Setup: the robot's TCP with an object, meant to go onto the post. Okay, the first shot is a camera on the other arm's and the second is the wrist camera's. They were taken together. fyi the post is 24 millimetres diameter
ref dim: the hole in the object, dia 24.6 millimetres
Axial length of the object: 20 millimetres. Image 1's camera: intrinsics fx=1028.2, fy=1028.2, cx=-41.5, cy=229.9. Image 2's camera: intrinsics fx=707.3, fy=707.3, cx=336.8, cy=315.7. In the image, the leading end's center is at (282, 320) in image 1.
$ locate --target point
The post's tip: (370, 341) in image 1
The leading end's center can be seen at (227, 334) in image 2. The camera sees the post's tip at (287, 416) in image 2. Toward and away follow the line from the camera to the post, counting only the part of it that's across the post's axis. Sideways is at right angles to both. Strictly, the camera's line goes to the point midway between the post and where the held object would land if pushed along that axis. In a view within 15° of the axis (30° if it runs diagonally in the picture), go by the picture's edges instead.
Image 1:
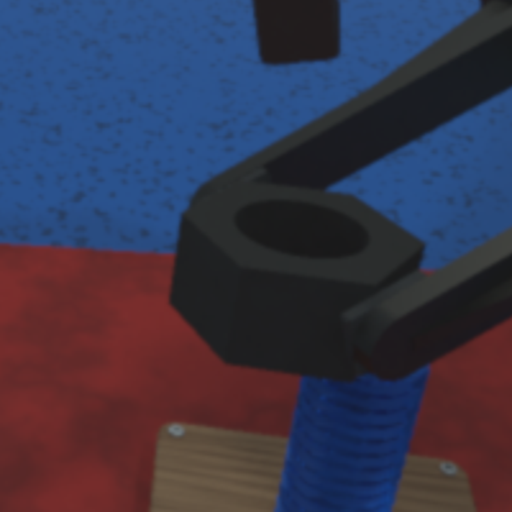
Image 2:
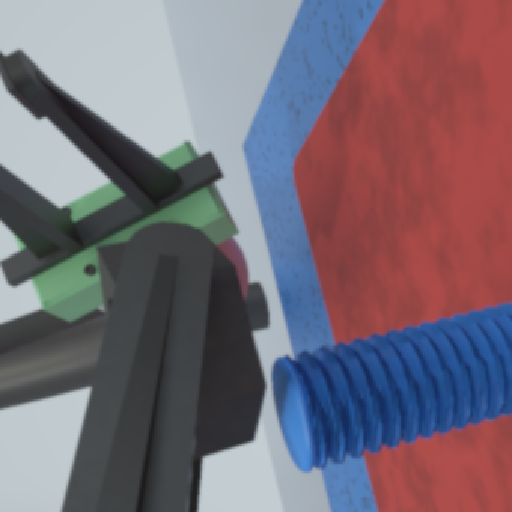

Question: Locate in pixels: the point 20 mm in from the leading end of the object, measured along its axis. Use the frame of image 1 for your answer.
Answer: (300, 229)
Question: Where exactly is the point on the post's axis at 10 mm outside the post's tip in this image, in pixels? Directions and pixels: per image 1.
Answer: (380, 300)
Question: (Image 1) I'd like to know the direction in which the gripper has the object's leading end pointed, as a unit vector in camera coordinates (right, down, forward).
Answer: [-0.03, 0.89, 0.45]
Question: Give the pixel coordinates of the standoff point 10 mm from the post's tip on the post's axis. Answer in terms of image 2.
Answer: (238, 429)
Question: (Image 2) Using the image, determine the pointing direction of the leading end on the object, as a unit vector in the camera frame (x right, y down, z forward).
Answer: [0.90, -0.23, 0.38]
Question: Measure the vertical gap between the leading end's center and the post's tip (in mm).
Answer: 7.0 mm
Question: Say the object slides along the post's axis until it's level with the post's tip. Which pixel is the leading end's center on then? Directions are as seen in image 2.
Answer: (261, 326)
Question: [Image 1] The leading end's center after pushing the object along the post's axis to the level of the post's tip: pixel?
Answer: (277, 348)
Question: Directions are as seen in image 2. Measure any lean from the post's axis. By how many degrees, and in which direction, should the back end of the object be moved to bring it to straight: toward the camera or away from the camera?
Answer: 4°, away from the camera
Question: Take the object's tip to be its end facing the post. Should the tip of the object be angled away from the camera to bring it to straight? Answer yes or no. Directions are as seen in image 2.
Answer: no
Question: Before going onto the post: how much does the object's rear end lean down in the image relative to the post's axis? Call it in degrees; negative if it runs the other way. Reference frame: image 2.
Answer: 2
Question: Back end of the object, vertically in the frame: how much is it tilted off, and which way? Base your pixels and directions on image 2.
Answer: 2°, down
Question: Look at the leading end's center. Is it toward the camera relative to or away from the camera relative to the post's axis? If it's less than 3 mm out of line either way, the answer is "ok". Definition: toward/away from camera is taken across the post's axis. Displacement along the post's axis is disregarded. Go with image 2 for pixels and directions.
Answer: Away
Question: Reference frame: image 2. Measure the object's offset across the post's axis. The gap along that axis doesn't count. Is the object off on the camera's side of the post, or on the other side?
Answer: the other side
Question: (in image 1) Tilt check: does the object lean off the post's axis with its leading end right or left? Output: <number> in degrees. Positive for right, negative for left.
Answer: -1
